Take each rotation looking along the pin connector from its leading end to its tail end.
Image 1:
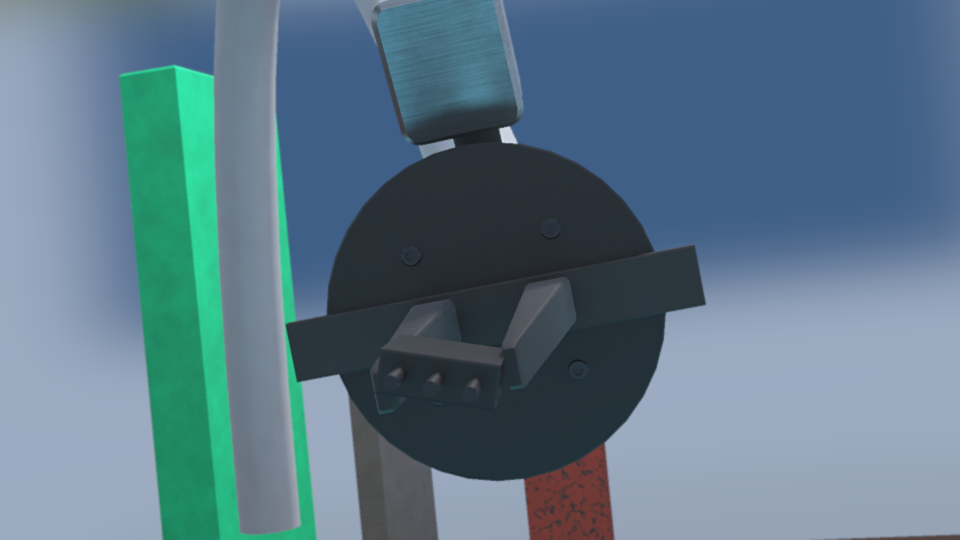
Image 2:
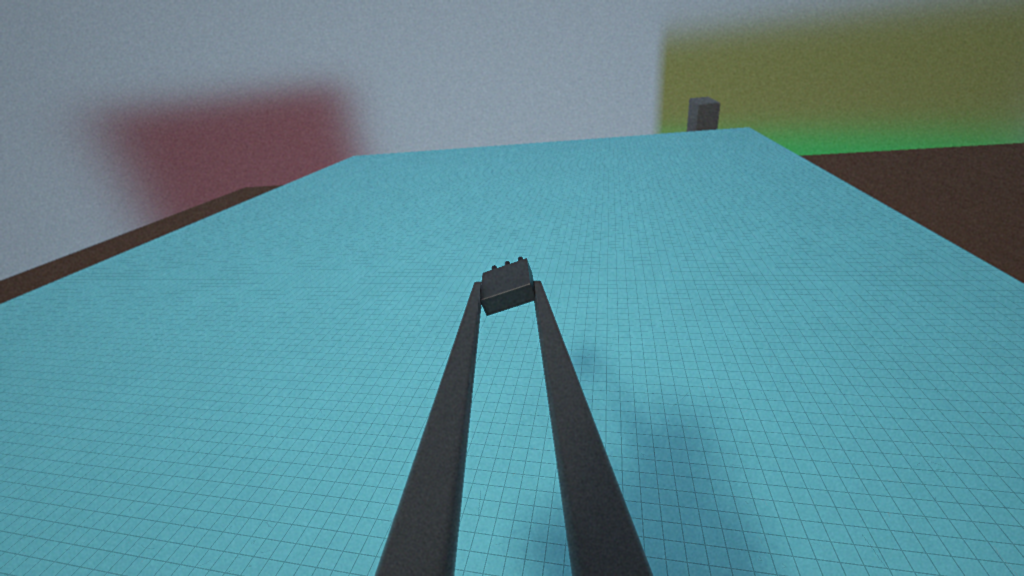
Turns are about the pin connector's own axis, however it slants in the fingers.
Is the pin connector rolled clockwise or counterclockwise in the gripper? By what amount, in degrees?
18.9 degrees clockwise
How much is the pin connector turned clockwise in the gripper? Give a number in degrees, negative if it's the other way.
18.9
